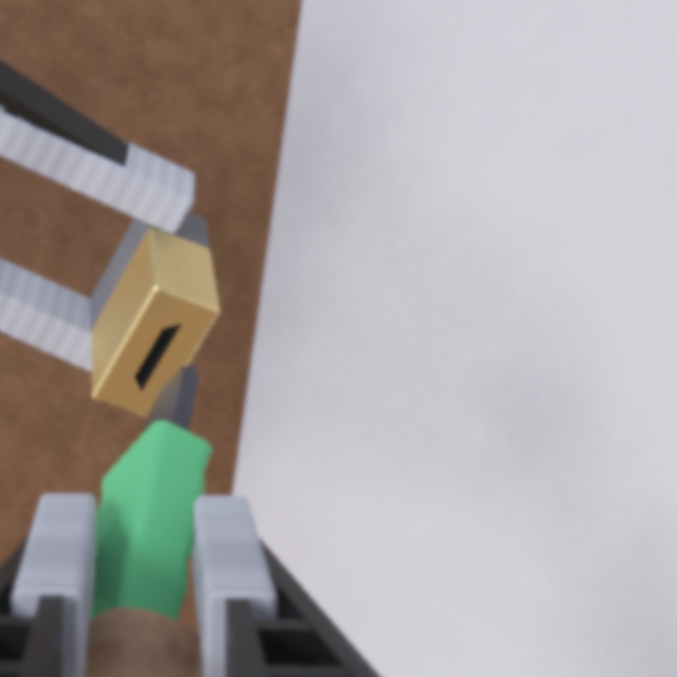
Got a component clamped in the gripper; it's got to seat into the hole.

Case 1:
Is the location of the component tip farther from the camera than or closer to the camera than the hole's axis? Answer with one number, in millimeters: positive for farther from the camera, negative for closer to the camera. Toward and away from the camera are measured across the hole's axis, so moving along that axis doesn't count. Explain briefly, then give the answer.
Tip at (174, 380), hole at (154, 355)
Gap along the axis ≈ 12.5 mm
Pushed straight in, it lands at (168, 323)
Its miss has a component of 31.0 px closer to the camera
Scale that way ≈ 5.88 px/mm
Offset = 31.0 / 5.88 = 5.3 mm
Final answer: -5.3
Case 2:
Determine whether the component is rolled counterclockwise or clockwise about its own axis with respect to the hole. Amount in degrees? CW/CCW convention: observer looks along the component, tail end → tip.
4° clockwise
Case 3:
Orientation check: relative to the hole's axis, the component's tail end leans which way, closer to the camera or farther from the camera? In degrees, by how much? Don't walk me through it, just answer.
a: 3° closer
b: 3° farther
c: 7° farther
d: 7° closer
c
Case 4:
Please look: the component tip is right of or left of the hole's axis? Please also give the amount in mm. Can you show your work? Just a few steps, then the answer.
Tip at (174, 380), hole at (154, 355)
Gap along the axis ≈ 12.5 mm
Pushed straight in, it lands at (168, 323)
Its miss has a component of 16.1 px right
Scale that way ≈ 7.27 px/mm
Offset = 16.1 / 7.27 = 2.2 mm
Final answer: 2.2 mm right
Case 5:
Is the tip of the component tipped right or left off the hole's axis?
right
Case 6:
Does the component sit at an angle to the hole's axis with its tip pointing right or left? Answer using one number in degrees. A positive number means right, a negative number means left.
+13
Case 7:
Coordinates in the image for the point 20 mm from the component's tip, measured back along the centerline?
(147, 505)
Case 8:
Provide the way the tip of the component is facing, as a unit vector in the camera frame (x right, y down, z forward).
[0.19, -0.58, 0.79]
